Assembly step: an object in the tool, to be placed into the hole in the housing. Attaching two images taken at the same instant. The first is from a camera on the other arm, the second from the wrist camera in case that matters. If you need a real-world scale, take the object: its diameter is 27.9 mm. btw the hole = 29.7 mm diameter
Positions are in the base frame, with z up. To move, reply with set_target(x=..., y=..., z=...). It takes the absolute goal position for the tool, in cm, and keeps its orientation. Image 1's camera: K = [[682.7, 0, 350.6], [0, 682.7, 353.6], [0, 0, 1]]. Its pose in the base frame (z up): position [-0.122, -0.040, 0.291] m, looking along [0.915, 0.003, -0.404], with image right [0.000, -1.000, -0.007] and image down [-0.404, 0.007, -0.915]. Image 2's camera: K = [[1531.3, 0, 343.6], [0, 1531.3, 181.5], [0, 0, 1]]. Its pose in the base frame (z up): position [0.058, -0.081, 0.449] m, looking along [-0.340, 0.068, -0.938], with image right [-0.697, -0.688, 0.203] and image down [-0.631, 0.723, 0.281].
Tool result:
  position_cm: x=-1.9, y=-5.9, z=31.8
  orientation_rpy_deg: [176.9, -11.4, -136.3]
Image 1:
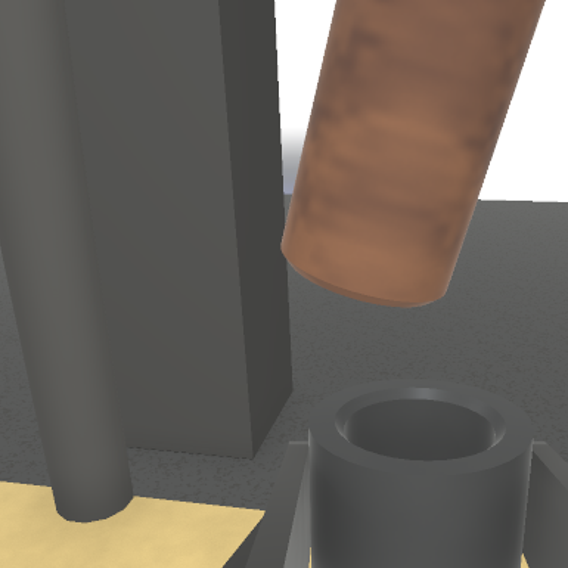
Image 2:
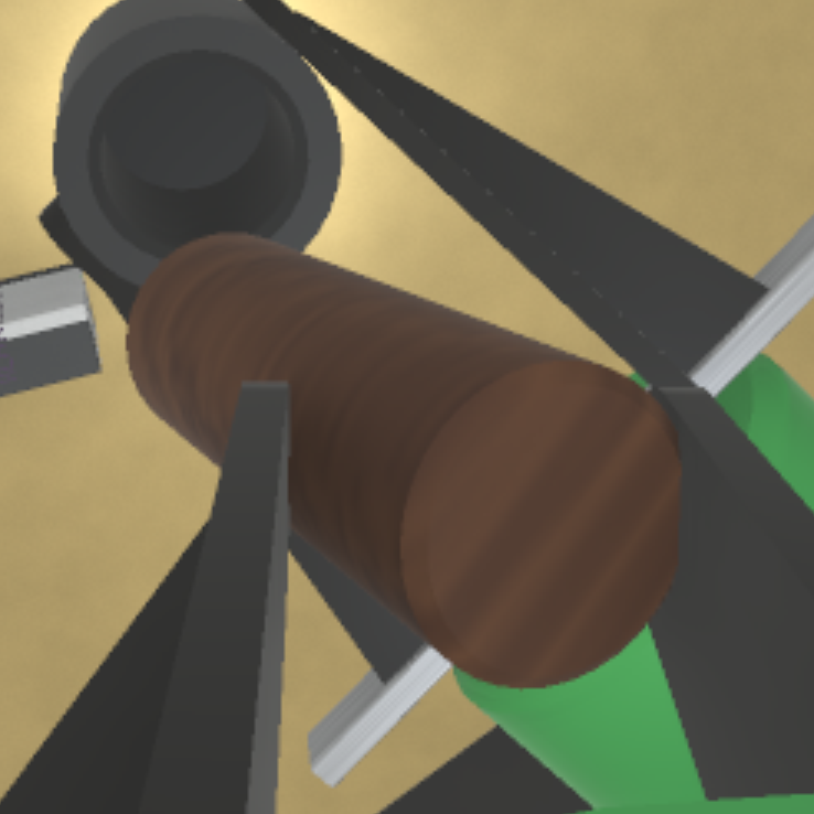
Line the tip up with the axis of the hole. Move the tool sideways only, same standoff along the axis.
set_target(x=-0.7, y=-7.1, z=31.7)
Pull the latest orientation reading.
[176.9, -11.4, -136.3]
